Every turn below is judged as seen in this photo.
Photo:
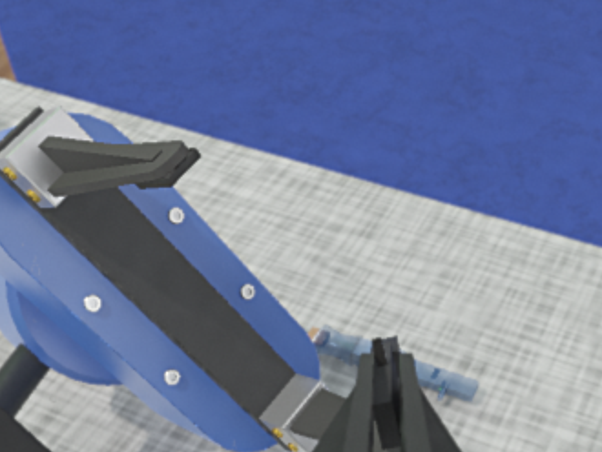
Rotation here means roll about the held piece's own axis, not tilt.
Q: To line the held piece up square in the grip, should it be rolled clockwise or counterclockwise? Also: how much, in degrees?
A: 12° clockwise
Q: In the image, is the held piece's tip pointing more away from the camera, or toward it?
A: away
